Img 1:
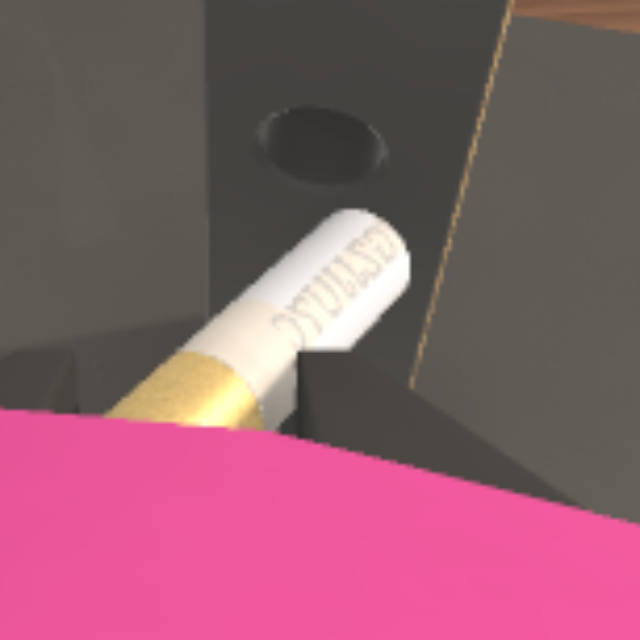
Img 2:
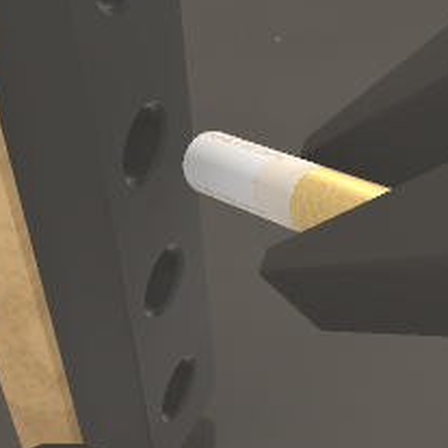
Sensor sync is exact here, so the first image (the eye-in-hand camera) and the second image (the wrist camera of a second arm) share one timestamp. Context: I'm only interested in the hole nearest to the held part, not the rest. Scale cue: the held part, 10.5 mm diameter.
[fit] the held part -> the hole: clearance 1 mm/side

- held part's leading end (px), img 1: (365, 254)
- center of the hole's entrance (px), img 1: (320, 153)
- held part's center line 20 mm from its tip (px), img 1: (260, 357)
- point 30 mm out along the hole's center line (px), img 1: (269, 420)
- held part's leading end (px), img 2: (209, 161)
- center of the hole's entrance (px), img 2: (146, 144)
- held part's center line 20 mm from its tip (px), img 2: (284, 189)
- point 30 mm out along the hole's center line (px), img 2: (321, 196)
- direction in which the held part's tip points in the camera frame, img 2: [-0.72, -0.27, 0.65]
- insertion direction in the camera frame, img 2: [-0.95, -0.28, 0.16]
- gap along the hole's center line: 7.5 mm
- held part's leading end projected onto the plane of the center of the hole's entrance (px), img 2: (168, 149)
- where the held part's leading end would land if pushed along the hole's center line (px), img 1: (373, 195)
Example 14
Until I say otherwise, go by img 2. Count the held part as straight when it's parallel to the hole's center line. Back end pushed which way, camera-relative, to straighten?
Away from the camera.
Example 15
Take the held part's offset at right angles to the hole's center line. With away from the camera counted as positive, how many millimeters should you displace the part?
-8.3 mm
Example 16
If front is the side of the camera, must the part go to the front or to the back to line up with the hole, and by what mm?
To the front, 8.3 mm.
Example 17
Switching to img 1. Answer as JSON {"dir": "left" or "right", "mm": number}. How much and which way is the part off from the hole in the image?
{"dir": "right", "mm": 6.2}
